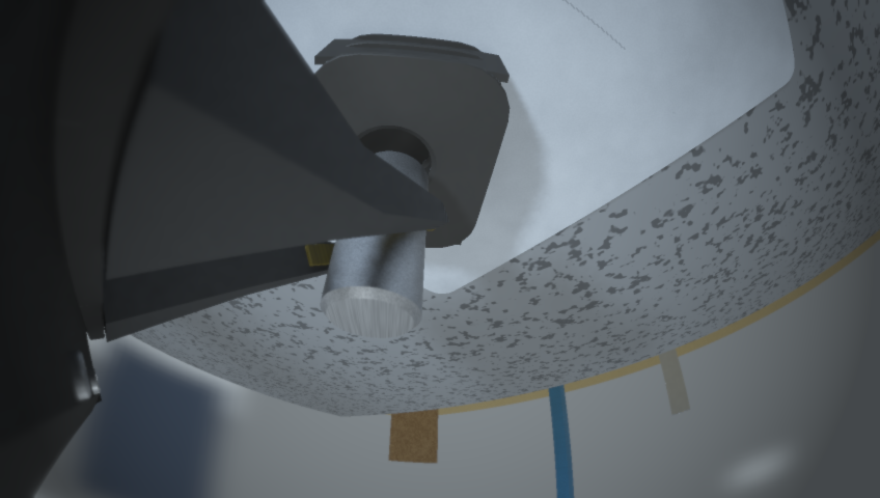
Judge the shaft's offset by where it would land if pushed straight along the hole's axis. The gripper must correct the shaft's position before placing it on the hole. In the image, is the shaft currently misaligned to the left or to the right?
To the right
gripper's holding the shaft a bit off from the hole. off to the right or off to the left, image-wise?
to the right
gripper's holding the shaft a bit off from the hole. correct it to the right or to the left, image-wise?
to the left
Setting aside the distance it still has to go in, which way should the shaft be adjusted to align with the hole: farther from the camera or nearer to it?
Nearer
